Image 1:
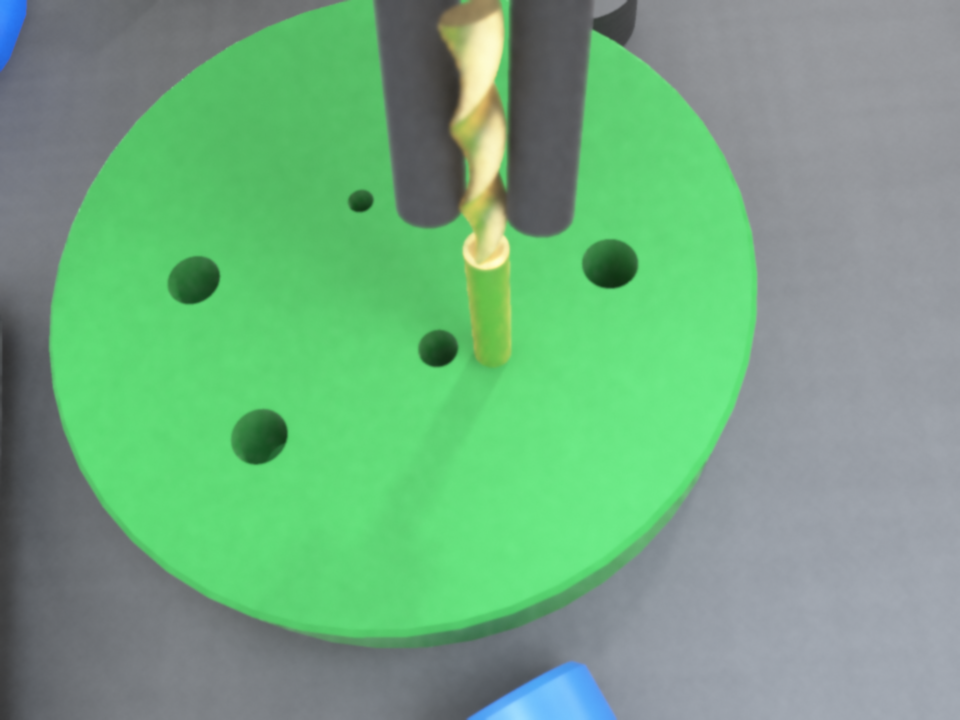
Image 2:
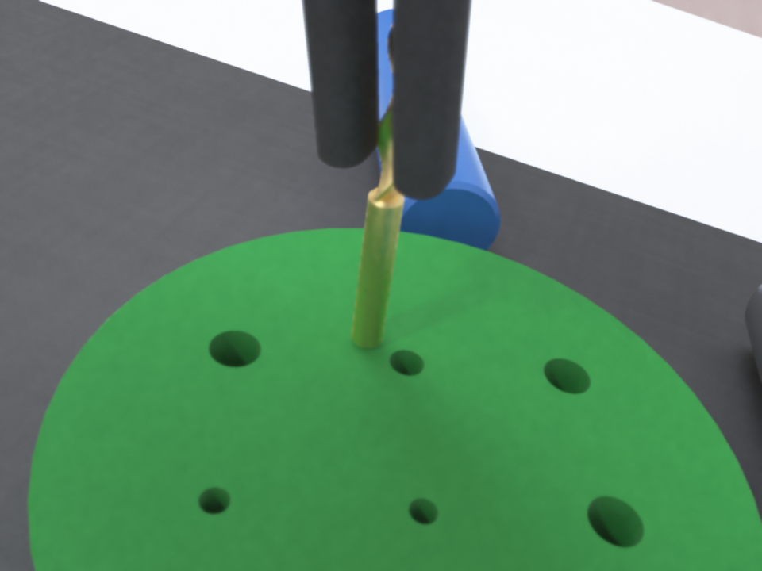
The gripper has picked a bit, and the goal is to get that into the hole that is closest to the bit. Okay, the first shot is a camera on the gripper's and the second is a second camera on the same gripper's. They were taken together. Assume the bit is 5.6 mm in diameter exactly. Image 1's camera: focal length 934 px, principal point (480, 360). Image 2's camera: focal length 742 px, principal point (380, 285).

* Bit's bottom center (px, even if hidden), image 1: (492, 352)
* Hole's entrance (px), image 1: (438, 348)
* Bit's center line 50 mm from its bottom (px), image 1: (479, 152)
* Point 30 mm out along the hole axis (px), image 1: (406, 255)
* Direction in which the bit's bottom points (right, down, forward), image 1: [0.04, 0.40, 0.91]
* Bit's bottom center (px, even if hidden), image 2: (366, 339)
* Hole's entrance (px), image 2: (406, 362)
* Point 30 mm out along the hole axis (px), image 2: (445, 225)
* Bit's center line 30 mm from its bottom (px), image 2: (385, 201)
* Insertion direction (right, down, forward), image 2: [-0.17, 0.76, 0.63]
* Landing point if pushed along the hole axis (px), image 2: (366, 340)
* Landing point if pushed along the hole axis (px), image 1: (493, 353)
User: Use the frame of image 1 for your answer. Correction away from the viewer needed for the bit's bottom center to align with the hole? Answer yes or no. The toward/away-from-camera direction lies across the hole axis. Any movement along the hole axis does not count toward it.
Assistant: Yes
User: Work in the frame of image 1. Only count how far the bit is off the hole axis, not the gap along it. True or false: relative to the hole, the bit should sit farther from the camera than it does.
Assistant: True
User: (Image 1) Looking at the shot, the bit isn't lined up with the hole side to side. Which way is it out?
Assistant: Right
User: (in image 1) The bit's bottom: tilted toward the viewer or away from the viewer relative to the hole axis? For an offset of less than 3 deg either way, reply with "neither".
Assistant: neither
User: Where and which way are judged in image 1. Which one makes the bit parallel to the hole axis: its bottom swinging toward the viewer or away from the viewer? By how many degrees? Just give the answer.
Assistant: Away, 1.2 deg
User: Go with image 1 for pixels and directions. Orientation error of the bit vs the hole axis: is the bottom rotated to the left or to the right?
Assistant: Left
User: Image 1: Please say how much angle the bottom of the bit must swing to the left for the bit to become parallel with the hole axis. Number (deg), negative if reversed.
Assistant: -3.3
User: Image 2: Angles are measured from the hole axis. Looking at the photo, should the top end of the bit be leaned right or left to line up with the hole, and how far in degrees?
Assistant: Right, 3.3°
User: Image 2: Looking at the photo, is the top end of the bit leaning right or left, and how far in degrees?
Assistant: Left, 3.3°
